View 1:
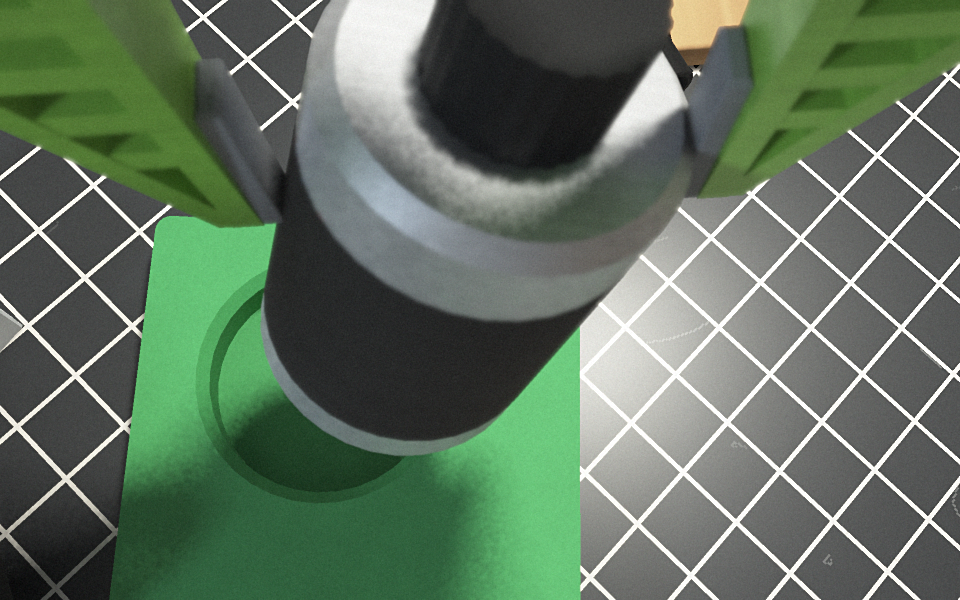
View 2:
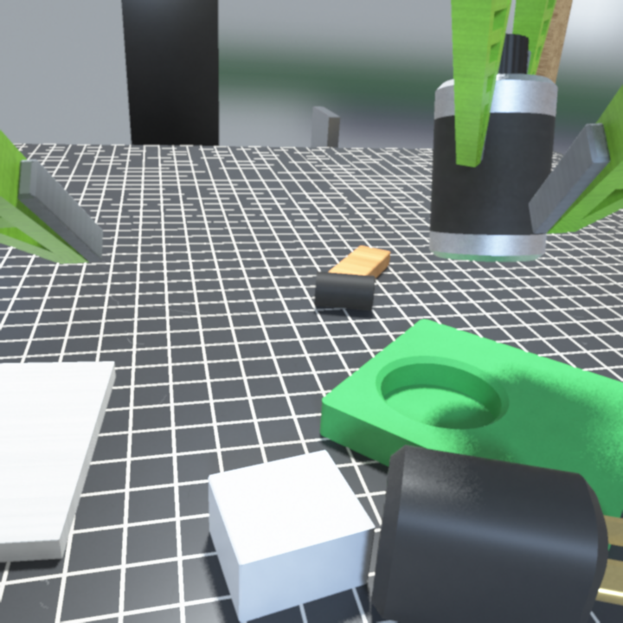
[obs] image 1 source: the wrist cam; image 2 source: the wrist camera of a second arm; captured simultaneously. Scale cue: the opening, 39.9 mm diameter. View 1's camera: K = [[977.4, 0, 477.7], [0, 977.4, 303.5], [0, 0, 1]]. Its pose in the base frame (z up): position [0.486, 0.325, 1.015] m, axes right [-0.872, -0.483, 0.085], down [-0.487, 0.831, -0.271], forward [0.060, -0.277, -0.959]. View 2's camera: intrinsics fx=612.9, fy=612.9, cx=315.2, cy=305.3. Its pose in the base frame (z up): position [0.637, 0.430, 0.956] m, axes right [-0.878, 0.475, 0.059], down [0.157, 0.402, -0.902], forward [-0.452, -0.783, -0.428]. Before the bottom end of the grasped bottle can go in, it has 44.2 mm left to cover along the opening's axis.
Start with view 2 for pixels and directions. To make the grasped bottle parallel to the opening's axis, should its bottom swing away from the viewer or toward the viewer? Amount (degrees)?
away, 14°
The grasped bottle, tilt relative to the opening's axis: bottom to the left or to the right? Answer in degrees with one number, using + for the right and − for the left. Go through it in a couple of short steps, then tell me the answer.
Bottom at (485, 256)
50 mm back along its center line: (495, 89)
If it were straight, that would be at (517, 88)
The difference has a component of 21.6 px to the left
At about 3.57 px/mm, that's 21.6 / 3.57 = 6.1 mm
Its tail end leans asin(6.1 / 50) = 7° that way, so its bottom points to the right
=> 7
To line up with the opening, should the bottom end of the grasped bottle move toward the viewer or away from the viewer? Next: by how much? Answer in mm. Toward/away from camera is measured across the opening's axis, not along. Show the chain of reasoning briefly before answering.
View 2: bottom at (485, 256), opening at (441, 388)
View 1: bottom at (396, 330), opening at (324, 375)
Let g be the gap along the axis, d the offset away from view 2's camera, and s the offset to the right in view 2
s ≈ 6.2 mm
In view 2 it looks 43.4 mm out along the axis: 0.85 g + 0.52 d - 0.01 s = 43.4
In view 1 it looks 10.6 mm across the axis (right is positive): 1.0 d - 0.07 s = 10.6
Solving: g = 44.4 mm, d = 11.0 mm
=> toward, 11.0 mm
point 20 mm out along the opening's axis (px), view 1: (315, 348)
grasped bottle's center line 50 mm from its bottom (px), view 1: (511, 95)
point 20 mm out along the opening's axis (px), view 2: (450, 335)
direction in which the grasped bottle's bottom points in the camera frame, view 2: [-0.01, 0.98, 0.18]
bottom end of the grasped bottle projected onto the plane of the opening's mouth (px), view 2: (462, 376)
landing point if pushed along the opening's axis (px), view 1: (394, 392)
